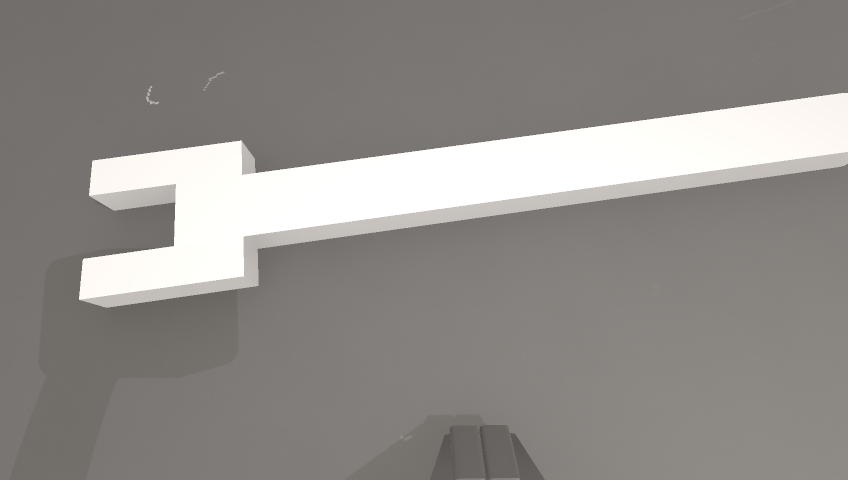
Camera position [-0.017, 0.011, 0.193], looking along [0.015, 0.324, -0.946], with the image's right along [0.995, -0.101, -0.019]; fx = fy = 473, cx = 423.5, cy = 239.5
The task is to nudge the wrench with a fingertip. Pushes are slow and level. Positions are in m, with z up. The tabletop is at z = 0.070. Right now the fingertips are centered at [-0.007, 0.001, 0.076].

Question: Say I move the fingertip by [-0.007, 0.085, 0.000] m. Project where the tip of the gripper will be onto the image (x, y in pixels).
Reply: [411, 128]

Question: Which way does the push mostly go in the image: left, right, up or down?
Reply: up

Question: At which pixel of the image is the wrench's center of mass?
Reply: [451, 184]

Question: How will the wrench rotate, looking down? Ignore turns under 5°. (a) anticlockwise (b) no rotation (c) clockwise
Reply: c

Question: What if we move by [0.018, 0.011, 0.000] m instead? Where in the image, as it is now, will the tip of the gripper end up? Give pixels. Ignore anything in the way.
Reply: [548, 386]

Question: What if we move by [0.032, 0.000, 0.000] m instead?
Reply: [616, 431]
